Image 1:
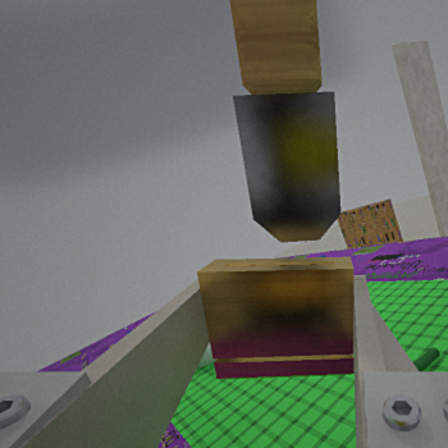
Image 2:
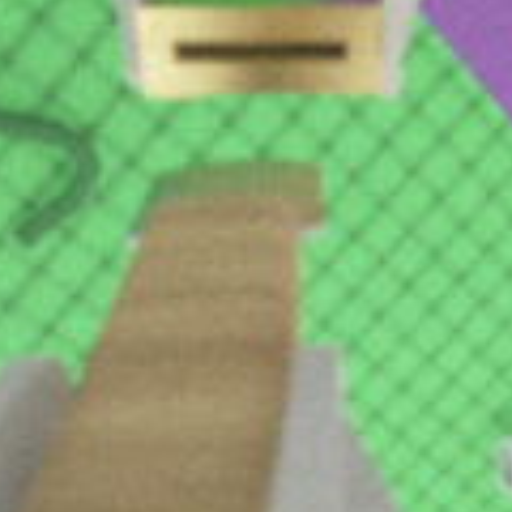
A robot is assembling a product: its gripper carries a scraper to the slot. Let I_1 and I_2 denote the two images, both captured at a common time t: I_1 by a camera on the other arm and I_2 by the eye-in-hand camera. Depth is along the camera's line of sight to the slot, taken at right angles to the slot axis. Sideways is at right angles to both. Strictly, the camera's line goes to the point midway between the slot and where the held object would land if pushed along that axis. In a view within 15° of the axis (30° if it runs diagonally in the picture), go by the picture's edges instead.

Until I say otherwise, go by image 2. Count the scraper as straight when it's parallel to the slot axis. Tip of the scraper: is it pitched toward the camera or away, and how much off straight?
Away, 3°

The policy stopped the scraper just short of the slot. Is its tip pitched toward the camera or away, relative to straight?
Its tip is pitched away from the camera.

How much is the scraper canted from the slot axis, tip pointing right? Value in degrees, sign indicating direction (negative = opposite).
-1

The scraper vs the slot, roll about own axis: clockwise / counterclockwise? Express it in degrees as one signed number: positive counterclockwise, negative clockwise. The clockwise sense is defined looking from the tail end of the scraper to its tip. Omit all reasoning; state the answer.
2

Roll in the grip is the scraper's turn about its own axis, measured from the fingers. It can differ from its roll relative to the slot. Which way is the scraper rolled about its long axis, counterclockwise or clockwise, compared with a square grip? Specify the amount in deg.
0°

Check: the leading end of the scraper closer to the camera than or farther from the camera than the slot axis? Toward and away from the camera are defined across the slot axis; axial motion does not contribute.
Farther

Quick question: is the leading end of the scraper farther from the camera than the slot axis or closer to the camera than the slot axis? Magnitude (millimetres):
17.8 mm farther
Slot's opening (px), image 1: (280, 263)
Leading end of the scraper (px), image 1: (300, 241)
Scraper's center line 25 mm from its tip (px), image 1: (291, 158)
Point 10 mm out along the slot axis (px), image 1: (276, 227)
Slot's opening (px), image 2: (260, 51)
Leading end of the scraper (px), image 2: (241, 160)
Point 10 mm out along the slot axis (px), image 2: (255, 65)
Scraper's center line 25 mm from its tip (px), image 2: (232, 202)
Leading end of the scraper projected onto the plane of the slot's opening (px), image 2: (242, 155)
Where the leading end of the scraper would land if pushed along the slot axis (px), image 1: (300, 250)
